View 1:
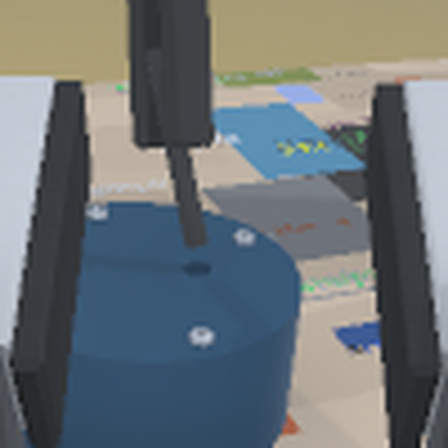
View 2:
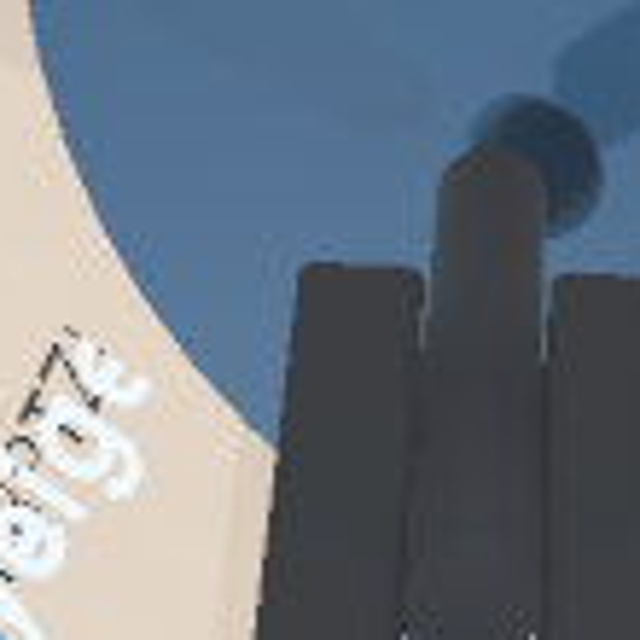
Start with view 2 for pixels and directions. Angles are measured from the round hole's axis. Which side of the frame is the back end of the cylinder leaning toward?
Right

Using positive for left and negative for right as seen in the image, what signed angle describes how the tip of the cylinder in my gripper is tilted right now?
20.4°
